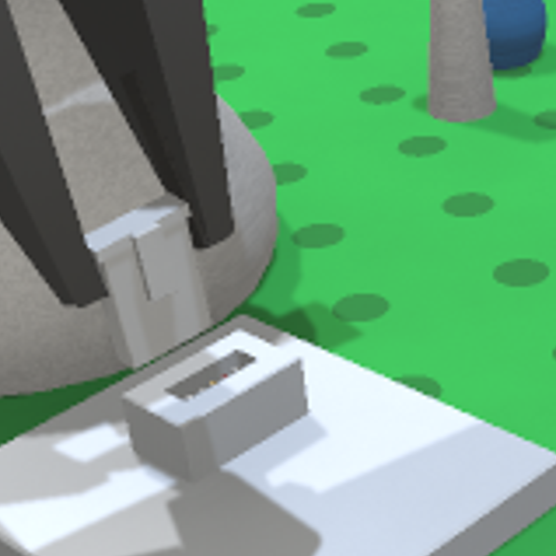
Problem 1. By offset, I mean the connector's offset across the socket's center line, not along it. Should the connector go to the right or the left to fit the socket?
It should go to the right.

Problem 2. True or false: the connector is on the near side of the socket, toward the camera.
True

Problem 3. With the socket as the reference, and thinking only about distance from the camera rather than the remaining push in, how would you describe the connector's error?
Closer to the camera than the target

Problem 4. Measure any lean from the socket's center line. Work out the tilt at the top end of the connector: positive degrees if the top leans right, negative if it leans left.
-4°

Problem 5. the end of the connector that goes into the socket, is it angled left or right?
right
